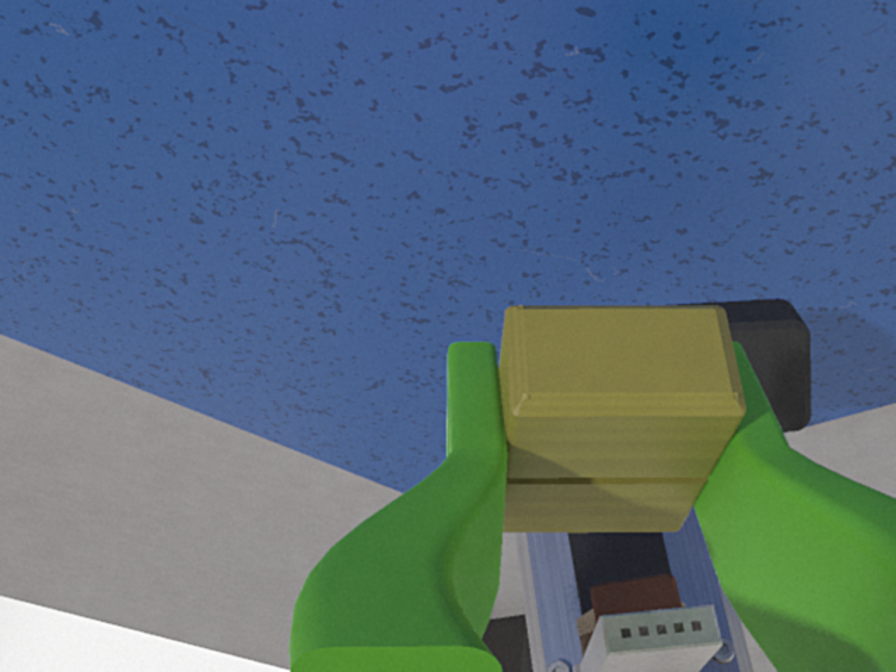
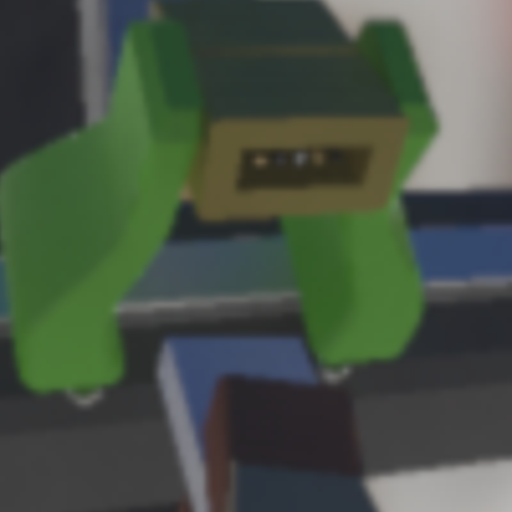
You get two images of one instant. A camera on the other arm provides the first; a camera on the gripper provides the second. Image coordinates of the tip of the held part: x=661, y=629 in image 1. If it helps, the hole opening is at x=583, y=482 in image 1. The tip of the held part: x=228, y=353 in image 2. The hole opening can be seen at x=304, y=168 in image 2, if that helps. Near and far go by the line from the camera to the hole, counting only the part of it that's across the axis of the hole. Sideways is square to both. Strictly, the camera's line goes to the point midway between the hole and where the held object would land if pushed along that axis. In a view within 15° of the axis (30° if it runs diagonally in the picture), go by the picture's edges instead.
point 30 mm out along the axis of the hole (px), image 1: x=553, y=577
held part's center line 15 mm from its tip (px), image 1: x=641, y=660
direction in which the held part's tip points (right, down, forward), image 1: [-0.03, -0.52, -0.85]
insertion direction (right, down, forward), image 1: [0.01, -0.56, -0.83]
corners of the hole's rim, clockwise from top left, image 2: x=241, y=149, x=373, y=145, x=363, y=186, x=234, y=191
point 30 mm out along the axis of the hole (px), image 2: x=419, y=390
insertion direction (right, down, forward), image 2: [-0.21, -0.75, 0.63]
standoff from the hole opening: 12 mm
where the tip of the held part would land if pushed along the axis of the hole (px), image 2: x=198, y=273
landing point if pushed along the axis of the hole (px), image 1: x=684, y=594
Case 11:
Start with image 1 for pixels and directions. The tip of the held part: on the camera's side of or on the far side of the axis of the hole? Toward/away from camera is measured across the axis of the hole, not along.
camera's side
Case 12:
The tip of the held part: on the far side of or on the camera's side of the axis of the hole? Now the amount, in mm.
camera's side, 6 mm
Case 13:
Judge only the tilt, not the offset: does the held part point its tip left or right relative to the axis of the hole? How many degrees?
left, 1 degree
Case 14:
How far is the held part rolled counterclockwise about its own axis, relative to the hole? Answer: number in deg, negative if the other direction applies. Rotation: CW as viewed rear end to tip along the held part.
-5
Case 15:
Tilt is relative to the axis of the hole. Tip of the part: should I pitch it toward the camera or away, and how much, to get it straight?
Away, 3°
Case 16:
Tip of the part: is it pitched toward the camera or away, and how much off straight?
Toward, 3°
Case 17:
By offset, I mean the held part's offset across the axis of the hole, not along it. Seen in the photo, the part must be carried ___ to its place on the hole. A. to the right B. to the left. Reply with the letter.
B
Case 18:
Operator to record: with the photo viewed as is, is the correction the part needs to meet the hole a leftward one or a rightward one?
Leftward
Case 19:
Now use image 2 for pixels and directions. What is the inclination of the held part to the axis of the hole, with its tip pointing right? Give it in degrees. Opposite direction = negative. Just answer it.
1
